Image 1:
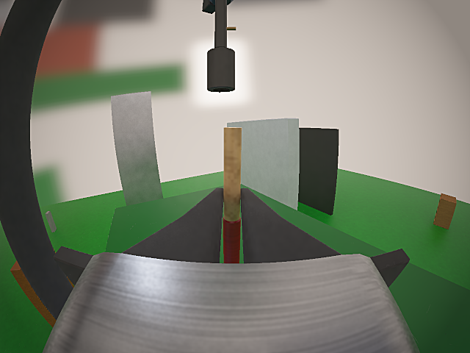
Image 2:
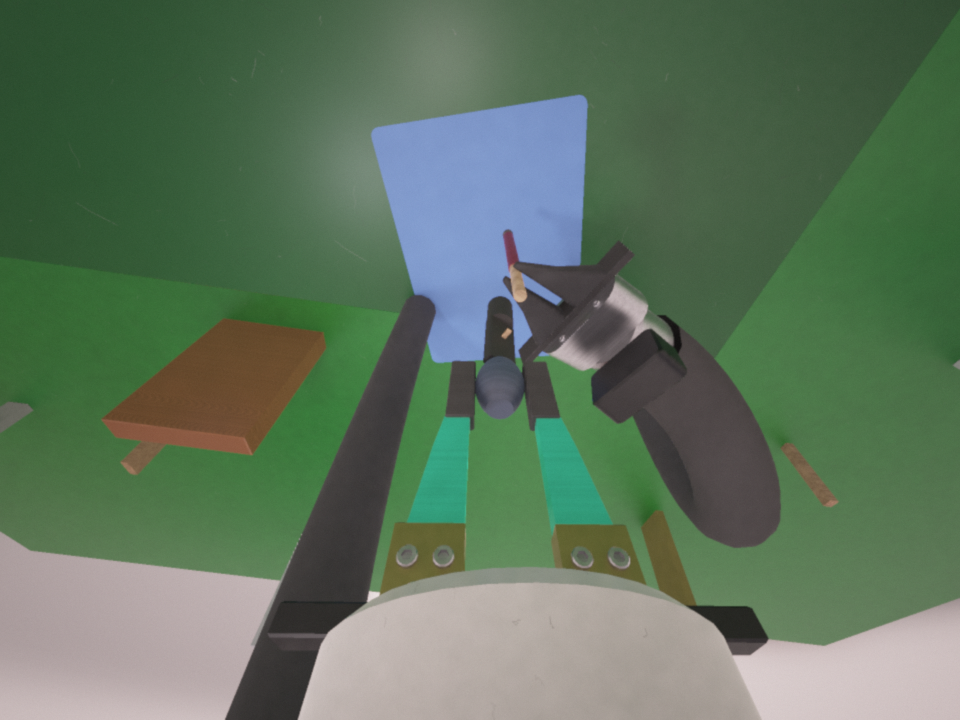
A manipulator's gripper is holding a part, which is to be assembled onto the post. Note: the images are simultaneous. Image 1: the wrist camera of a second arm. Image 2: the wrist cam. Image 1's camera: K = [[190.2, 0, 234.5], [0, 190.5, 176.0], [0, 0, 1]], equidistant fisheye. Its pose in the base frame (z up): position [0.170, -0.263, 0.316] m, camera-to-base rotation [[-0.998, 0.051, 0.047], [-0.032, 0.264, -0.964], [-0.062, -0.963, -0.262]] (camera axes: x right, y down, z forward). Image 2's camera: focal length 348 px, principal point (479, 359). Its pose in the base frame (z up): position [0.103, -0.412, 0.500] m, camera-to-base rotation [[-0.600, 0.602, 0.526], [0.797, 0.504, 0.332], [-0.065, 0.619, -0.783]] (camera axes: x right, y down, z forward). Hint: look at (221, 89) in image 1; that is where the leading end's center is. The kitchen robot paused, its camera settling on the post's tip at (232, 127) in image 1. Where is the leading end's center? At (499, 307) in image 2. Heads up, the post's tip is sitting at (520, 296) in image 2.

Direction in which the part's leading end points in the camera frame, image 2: [0.05, -0.58, 0.81]

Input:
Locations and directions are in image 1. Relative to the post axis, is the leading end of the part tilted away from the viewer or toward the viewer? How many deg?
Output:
Toward, 1.9°

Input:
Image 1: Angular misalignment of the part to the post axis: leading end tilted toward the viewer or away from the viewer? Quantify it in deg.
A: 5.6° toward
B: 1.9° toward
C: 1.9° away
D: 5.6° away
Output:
B
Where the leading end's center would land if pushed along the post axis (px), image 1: (220, 126)
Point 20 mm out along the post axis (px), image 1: (233, 81)
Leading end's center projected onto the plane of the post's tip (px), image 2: (498, 293)
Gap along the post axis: 18 mm
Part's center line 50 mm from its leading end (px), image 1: (221, 6)
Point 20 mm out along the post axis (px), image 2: (523, 312)

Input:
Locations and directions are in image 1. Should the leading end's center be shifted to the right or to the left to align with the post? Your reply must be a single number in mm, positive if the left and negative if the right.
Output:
-5

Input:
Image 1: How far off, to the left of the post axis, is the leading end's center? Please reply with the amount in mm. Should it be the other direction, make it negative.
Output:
5
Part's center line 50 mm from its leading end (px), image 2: (499, 361)

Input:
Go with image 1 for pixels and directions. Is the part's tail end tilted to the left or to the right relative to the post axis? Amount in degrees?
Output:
Left, 1.4°

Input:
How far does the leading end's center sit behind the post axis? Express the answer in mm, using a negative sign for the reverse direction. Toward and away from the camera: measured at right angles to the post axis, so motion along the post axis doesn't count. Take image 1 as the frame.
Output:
12

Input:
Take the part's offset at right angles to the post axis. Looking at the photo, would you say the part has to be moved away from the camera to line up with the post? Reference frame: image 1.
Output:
No

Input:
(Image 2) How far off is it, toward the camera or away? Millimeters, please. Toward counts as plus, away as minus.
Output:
+4 mm
